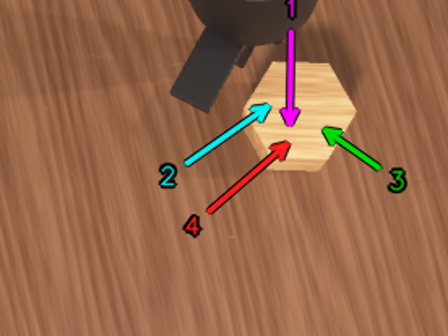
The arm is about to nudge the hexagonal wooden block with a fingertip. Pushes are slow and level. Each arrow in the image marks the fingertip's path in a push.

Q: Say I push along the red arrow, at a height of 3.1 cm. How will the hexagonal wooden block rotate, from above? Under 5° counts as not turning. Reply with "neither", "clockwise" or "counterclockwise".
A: counterclockwise
